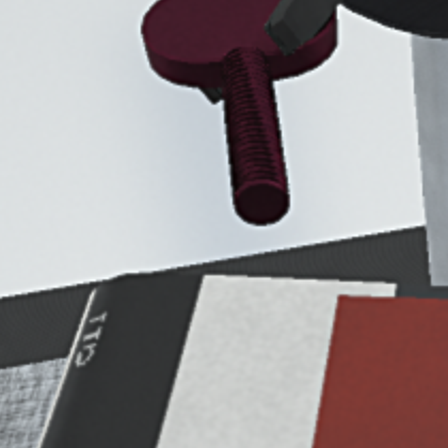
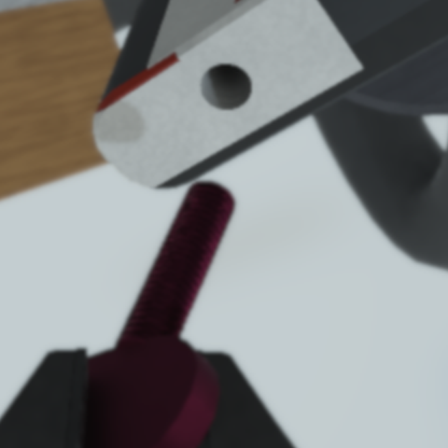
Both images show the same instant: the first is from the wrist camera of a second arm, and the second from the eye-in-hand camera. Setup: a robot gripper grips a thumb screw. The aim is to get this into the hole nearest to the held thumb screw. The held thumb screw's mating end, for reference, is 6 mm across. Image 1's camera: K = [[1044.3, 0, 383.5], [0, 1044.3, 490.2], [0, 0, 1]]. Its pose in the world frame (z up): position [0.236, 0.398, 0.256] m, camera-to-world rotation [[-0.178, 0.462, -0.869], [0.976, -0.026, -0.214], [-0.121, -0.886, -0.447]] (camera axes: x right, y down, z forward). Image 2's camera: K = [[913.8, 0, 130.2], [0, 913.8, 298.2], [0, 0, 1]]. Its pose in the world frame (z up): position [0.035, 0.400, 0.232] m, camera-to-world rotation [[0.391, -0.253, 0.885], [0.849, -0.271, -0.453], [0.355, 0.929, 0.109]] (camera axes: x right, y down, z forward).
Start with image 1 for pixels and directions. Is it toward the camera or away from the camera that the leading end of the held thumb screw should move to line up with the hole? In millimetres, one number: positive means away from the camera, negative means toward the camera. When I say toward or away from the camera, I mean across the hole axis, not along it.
4.0

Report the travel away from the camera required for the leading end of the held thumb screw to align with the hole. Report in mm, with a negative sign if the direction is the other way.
4.0

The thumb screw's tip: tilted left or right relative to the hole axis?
Right

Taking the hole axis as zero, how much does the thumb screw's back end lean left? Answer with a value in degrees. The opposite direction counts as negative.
14

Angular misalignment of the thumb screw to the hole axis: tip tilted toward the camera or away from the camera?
Toward

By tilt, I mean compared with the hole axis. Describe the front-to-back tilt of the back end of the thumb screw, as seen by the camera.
Leaning away from the camera
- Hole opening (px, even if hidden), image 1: (289, 339)
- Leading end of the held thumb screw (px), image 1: (262, 205)
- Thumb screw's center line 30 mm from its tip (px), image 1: (241, 33)
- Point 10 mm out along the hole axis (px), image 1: (303, 267)
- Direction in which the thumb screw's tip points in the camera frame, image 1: [0.15, 0.82, -0.55]
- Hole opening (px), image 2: (226, 87)
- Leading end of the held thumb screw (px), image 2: (211, 198)
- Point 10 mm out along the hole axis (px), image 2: (217, 131)
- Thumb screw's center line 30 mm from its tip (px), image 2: (115, 412)
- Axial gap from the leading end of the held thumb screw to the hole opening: 13.1 mm
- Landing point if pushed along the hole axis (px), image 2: (223, 136)
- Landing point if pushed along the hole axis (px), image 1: (239, 298)
